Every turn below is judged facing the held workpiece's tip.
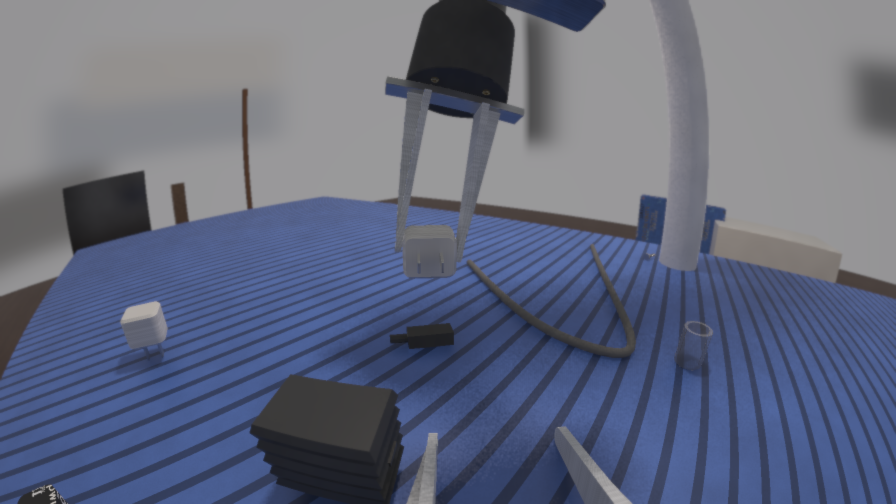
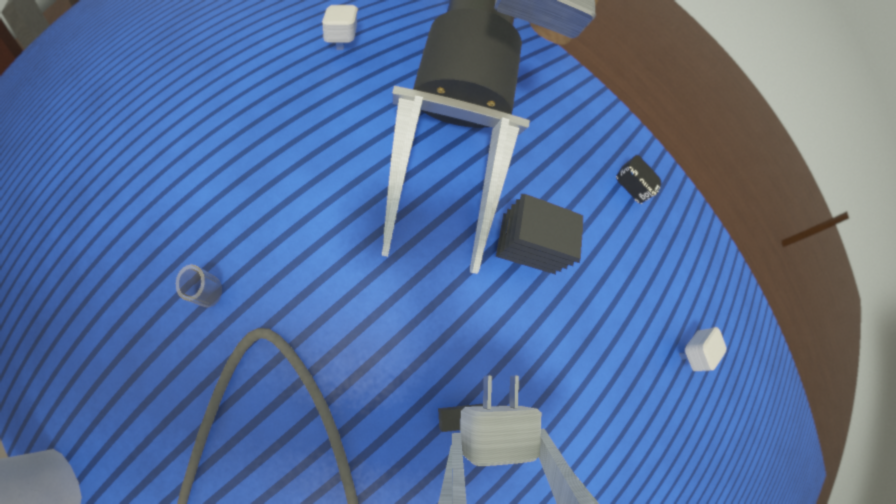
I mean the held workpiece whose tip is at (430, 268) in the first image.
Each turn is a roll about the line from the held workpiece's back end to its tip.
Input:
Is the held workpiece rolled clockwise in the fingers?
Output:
No

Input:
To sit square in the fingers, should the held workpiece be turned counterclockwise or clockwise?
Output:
Clockwise

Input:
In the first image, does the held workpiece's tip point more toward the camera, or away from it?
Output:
Toward
